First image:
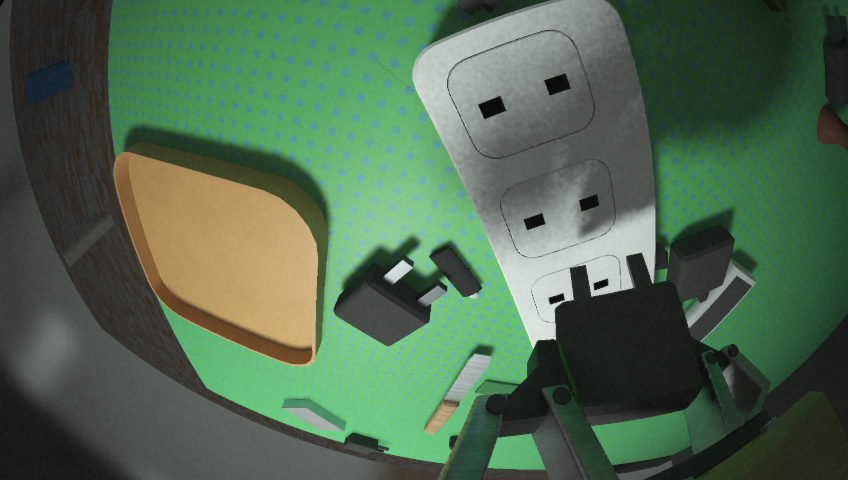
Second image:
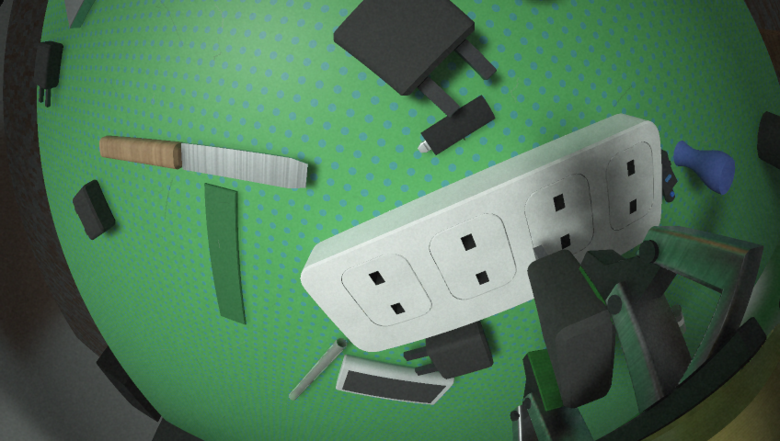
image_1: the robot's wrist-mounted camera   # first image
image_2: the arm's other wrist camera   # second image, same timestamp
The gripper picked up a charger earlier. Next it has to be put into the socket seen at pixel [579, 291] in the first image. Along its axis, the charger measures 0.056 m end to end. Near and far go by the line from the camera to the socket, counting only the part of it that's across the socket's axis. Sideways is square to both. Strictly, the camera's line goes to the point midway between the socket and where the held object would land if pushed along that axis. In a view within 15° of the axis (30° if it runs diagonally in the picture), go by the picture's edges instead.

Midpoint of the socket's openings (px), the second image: [476, 261]

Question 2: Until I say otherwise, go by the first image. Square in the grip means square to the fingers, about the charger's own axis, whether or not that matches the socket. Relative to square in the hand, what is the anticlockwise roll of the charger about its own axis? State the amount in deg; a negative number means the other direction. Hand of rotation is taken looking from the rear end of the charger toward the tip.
29.8

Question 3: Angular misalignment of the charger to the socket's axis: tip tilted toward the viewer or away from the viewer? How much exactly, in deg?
Toward, 3.3°

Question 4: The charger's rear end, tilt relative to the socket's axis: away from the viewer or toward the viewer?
Away
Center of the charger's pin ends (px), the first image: [606, 263]
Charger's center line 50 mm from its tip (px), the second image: [584, 358]
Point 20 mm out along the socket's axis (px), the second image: [486, 290]
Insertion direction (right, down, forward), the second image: [0.03, -0.46, 0.89]
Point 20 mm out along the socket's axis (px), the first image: [590, 325]
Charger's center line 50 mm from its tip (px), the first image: [628, 396]

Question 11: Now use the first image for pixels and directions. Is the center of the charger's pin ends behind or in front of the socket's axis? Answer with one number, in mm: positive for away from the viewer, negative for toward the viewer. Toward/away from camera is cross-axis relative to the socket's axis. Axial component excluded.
-24

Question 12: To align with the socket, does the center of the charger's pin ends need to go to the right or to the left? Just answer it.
Left

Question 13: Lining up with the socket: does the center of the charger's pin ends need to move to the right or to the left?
Left
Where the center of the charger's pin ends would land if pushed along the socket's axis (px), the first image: [594, 241]
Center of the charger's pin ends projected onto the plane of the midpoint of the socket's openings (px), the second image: [532, 255]

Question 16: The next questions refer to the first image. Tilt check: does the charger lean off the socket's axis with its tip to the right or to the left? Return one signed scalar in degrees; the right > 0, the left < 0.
10.6

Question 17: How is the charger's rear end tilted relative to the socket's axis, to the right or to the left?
Left
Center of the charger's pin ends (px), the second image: [543, 273]
